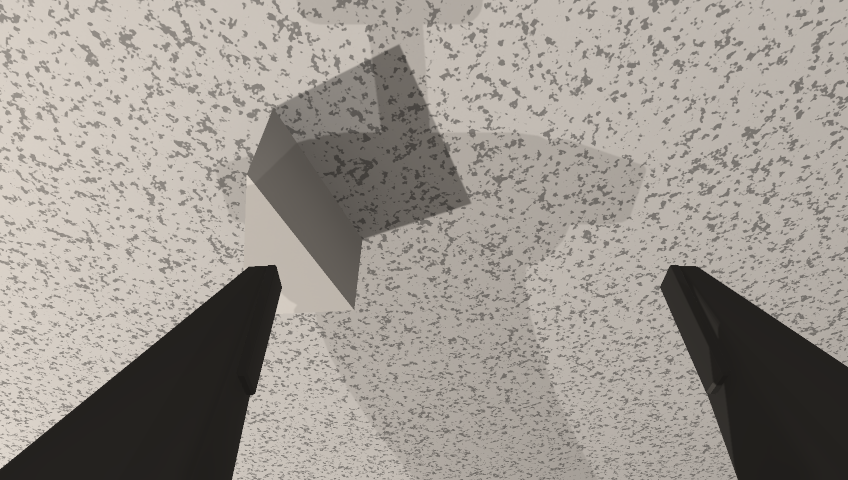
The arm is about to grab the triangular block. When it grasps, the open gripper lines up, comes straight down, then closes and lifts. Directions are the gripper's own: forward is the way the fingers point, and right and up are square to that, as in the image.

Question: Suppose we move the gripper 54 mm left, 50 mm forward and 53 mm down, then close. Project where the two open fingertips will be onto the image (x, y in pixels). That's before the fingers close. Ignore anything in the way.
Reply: (172, 273) and (397, 273)

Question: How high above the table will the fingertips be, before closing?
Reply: 41 mm

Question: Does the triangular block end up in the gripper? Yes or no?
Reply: No
